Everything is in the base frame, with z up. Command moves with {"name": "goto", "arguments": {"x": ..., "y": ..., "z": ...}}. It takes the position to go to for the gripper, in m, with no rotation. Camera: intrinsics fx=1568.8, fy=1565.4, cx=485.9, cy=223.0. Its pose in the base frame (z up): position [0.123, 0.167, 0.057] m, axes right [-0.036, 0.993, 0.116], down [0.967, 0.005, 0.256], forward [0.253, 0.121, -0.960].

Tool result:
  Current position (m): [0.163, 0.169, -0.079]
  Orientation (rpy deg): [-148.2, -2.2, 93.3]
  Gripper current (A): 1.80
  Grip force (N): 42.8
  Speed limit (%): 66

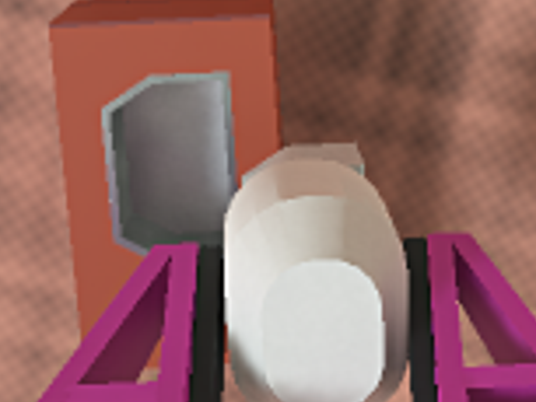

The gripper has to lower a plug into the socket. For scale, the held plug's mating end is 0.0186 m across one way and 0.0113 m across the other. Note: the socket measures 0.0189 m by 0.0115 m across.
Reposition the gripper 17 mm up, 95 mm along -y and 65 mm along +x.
{"name": "goto", "arguments": {"x": 0.228, "y": 0.074, "z": -0.062}}
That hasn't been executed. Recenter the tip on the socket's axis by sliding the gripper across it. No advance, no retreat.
{"name": "goto", "arguments": {"x": 0.159, "y": 0.156, "z": -0.079}}
